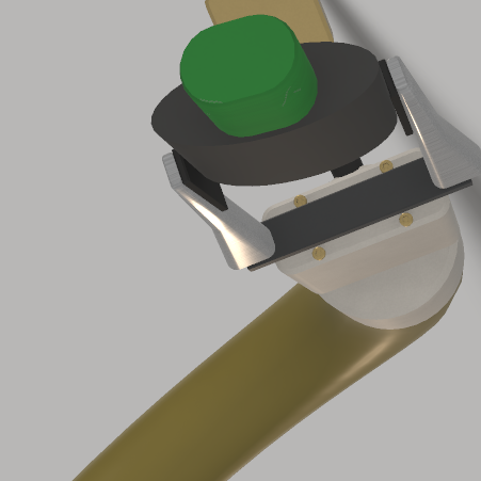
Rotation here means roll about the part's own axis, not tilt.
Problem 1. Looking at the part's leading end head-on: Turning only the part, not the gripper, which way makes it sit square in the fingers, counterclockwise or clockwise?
counterclockwise

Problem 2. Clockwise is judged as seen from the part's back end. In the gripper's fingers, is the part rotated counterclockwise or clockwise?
counterclockwise

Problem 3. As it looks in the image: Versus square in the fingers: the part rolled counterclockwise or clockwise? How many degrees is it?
clockwise, 8 deg

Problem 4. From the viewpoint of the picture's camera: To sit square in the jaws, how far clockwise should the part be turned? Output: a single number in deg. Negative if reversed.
-8
